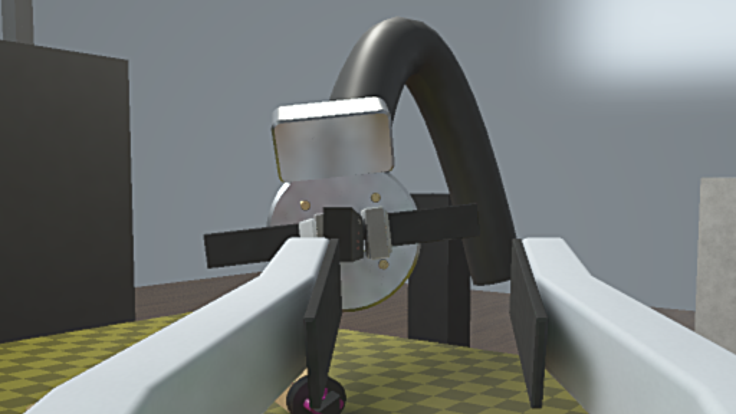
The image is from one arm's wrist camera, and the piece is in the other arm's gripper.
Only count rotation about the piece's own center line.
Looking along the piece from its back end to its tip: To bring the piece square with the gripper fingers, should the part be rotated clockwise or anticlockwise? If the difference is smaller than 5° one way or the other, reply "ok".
clockwise
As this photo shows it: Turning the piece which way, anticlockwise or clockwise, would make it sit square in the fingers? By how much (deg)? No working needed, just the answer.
anticlockwise, 7°
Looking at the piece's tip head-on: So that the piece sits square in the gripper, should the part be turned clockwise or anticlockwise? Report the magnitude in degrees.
anticlockwise, 7°
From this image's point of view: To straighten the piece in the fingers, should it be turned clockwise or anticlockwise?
anticlockwise
